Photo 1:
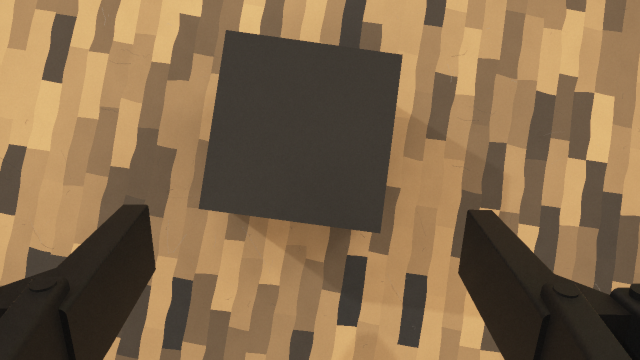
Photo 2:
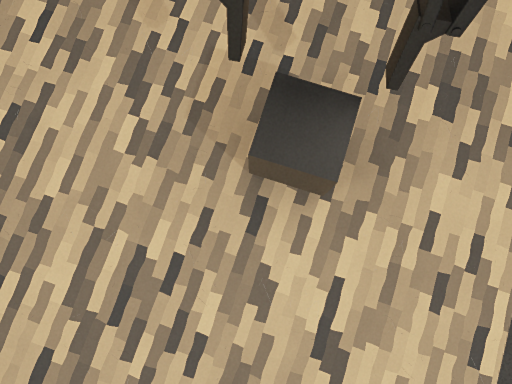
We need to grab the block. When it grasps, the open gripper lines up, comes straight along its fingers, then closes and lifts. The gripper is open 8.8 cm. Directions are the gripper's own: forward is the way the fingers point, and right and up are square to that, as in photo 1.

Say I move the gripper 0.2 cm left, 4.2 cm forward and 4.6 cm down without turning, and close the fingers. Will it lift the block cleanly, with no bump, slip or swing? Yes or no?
No

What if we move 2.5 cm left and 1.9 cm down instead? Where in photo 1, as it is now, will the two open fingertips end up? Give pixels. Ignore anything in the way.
[72, 294] and [369, 297]
